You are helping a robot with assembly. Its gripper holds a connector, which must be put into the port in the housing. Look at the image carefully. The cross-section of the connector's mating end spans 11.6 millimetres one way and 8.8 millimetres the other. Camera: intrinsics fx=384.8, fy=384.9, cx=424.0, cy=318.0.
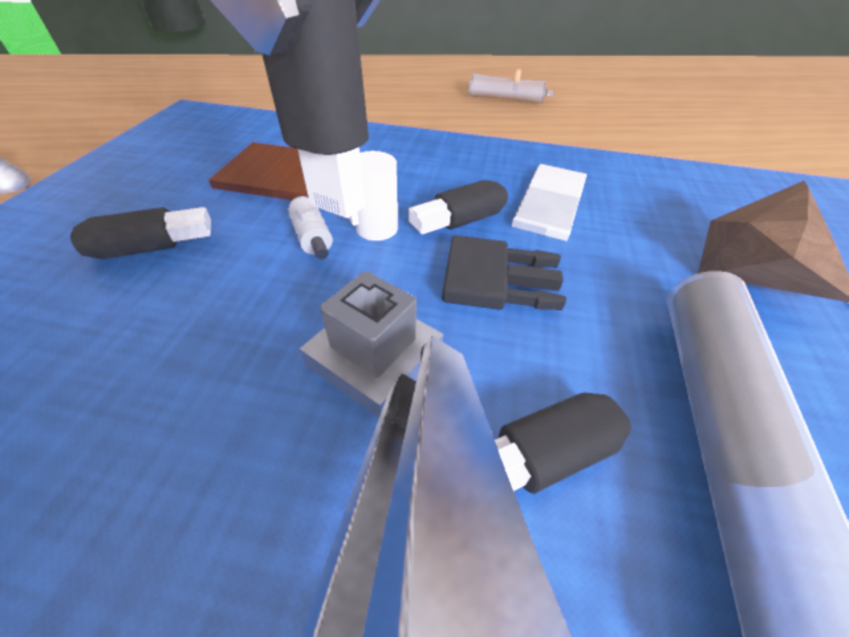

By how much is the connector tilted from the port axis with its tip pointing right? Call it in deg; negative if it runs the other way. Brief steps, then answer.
Tip at (338, 206)
30 mm back along its center line: (311, 56)
If it were straight, that would be at (315, 60)
The difference has a component of 3.6 px left
At about 5.59 px/mm, that's 3.6 / 5.59 = 0.6 mm
Its upper end leans asin(0.6 / 30) = 1° that way, so its tip points right
Final answer: 1

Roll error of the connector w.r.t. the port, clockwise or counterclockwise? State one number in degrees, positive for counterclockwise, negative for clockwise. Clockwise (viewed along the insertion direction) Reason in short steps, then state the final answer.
Across its tip, its midline runs from (325, 214) to (350, 199)
Matched to the port, that would run from (324, 213) to (351, 199)
So it's rolled about 2° counterclockwise
Final answer: 2

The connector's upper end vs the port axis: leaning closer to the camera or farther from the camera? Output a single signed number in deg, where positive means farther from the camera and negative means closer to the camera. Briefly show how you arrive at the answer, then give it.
If it were straight, the connector would be seen about 58° from end-on
It's seen about 64° from end-on
Its upper end leans 64 - 58 = 6° farther from the camera, so its tip points closer to the camera
Final answer: 6

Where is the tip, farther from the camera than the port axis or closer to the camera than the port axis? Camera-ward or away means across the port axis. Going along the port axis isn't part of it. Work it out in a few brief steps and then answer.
Tip at (338, 206), port at (368, 302)
Gap along the axis ≈ 28.3 mm
Pushed straight in, it lands at (351, 290)
Its miss has a component of 13.2 px farther from the camera
Scale that way ≈ 2.43 px/mm
Offset = 13.2 / 2.43 = 5.4 mm
Final answer: farther

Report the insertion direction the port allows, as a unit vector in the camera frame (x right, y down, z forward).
[-0.03, 0.66, 0.75]

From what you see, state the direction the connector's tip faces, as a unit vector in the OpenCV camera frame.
[0.01, 0.73, 0.69]

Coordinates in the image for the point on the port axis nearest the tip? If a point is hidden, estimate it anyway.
(359, 217)
